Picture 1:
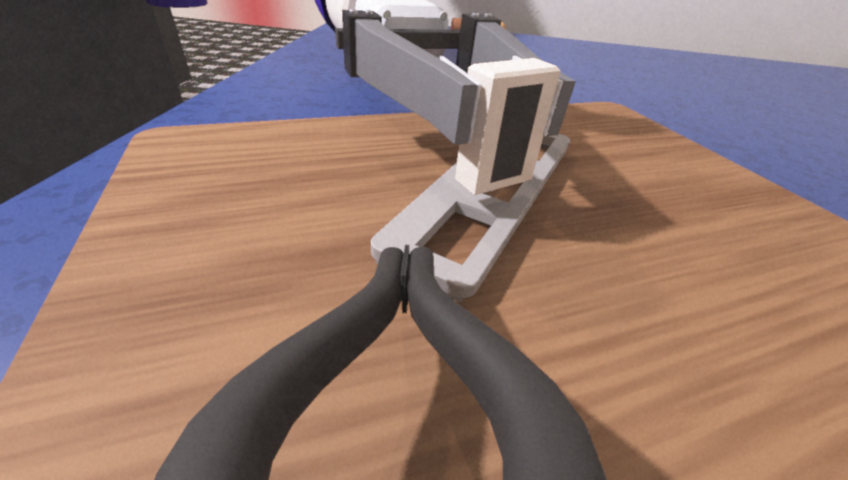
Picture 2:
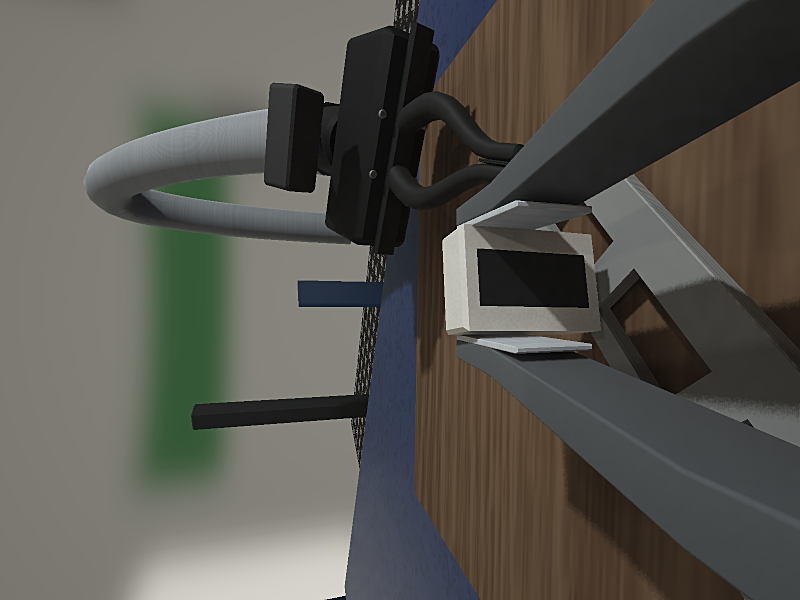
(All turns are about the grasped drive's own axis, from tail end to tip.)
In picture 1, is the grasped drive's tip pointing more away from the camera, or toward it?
away
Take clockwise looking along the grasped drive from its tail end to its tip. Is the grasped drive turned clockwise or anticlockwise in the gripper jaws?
anticlockwise
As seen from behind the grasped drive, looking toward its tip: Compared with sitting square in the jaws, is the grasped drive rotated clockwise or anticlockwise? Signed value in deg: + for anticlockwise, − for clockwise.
9
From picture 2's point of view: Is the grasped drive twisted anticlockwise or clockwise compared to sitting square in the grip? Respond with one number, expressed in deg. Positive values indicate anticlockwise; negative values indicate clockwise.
9
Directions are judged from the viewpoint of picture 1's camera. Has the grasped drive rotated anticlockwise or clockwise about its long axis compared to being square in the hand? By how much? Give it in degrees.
9° anticlockwise
